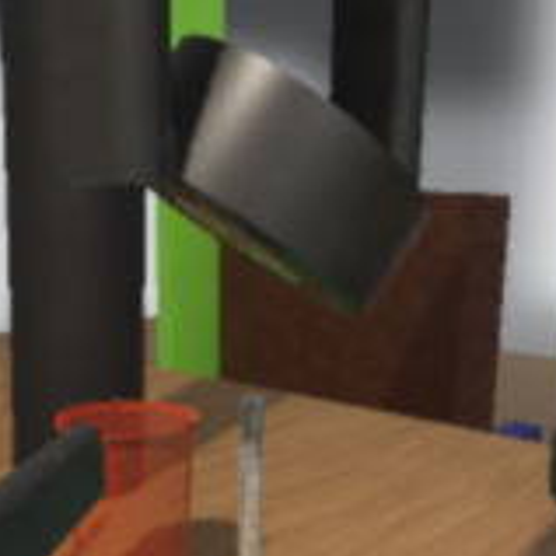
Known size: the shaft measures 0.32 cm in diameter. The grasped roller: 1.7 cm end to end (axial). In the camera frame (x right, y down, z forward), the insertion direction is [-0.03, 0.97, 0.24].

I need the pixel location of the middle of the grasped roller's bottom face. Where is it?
[238, 241]
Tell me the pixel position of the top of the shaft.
[252, 396]
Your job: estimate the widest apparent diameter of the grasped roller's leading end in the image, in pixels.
302
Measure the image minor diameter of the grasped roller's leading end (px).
27
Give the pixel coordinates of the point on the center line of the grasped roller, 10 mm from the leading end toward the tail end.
[278, 178]
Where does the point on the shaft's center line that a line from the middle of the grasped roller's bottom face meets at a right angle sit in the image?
[253, 242]
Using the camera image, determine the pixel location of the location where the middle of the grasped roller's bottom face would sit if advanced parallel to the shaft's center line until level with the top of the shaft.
[237, 393]
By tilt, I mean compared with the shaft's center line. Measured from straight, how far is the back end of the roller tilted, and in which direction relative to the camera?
8.8°, away from the camera
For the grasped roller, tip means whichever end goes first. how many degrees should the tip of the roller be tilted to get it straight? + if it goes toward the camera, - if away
-8.8°
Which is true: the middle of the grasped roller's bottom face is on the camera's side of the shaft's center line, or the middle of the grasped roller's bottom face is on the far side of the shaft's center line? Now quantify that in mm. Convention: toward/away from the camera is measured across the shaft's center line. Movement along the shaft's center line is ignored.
2.0 mm to the far side
